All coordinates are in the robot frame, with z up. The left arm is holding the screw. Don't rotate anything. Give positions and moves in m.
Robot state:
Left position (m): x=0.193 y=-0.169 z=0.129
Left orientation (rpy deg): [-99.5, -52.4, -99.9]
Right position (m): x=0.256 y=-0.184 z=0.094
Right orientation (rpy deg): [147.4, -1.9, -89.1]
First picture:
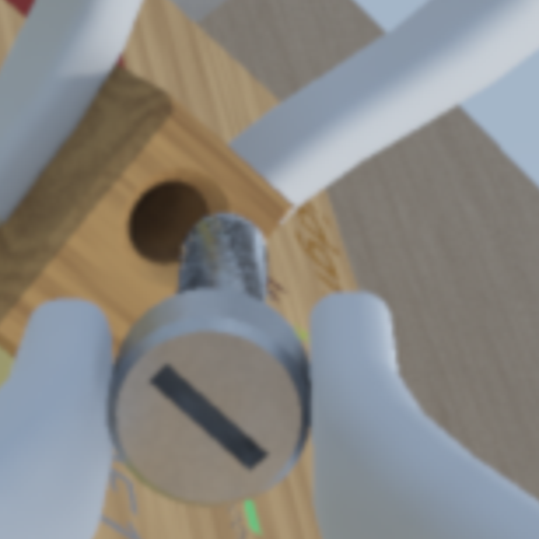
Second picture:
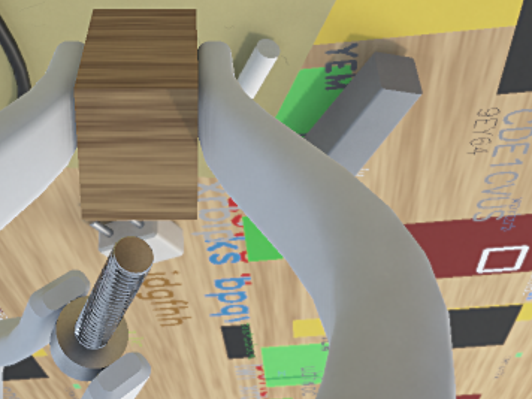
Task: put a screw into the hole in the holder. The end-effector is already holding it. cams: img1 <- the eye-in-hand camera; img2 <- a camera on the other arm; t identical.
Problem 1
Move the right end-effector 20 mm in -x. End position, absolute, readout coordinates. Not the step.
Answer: x=0.236 y=-0.184 z=0.094
